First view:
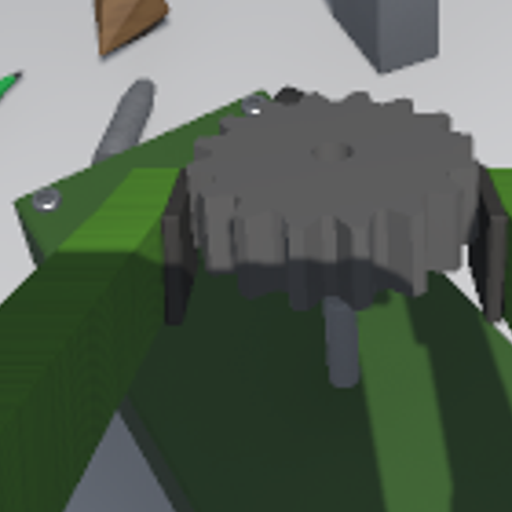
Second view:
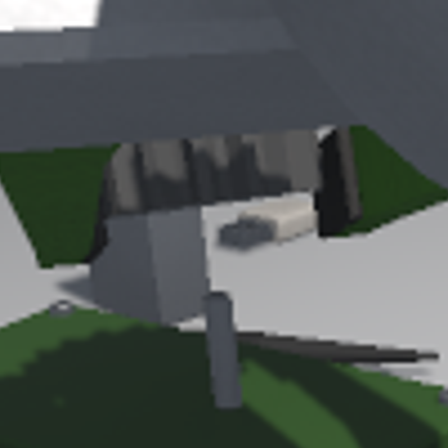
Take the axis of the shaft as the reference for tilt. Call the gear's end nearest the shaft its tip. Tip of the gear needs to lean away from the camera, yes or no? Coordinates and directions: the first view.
Yes

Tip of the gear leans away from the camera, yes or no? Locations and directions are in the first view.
No
